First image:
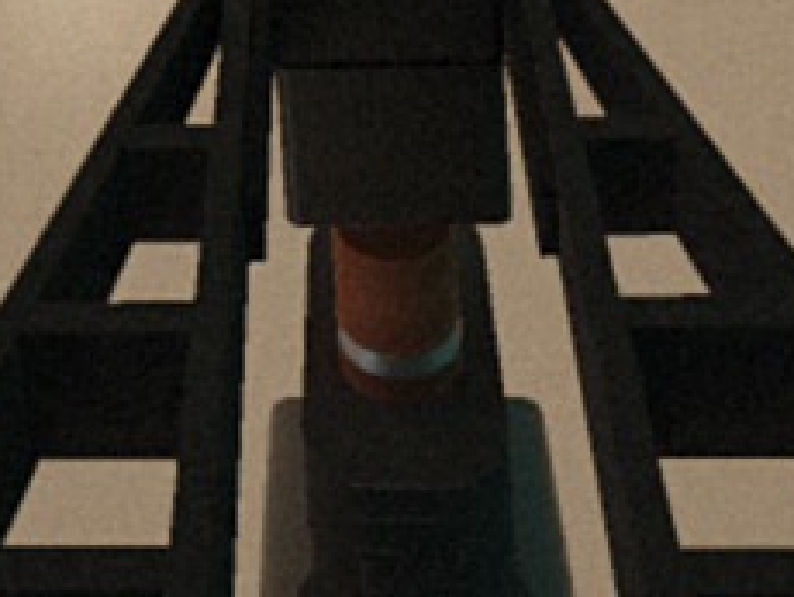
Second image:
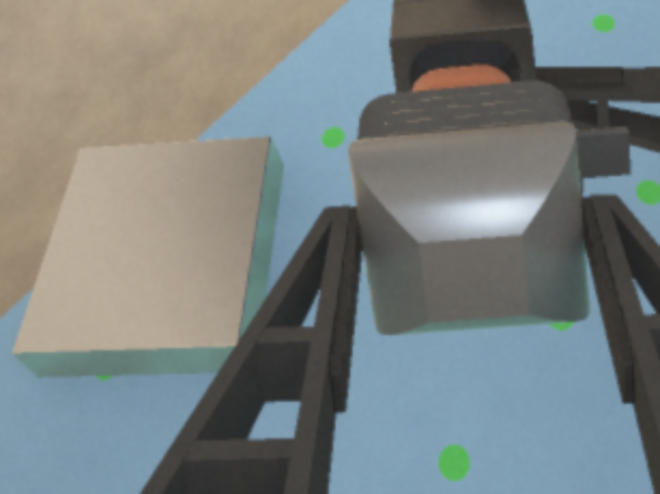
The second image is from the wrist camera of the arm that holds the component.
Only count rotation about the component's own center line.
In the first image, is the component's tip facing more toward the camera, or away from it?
toward
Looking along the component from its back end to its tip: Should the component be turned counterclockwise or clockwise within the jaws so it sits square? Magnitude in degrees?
clockwise, 3 degrees
